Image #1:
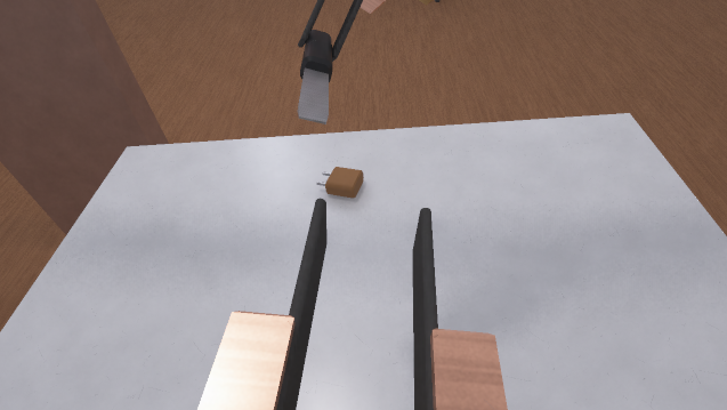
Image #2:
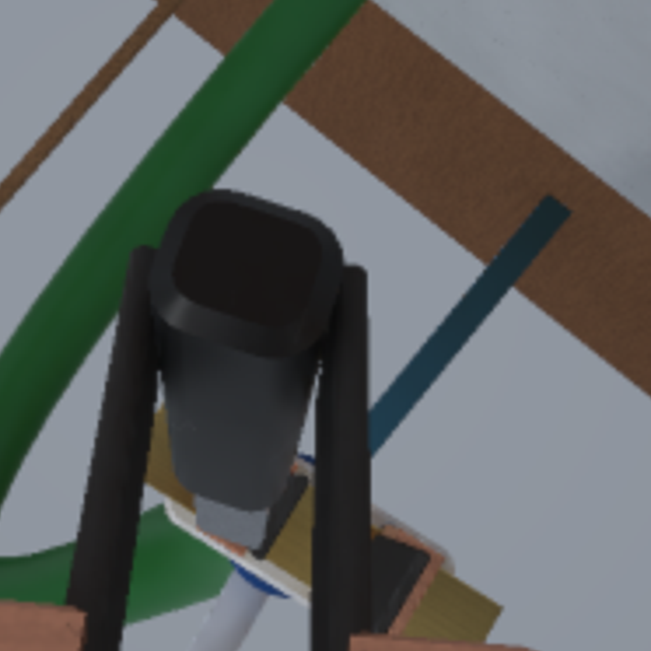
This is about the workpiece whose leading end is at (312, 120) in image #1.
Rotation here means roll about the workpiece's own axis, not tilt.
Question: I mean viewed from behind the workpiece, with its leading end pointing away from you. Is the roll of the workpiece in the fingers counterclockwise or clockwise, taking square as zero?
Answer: Clockwise
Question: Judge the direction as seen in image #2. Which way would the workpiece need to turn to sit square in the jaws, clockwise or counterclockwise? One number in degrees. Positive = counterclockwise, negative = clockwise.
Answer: +14.2
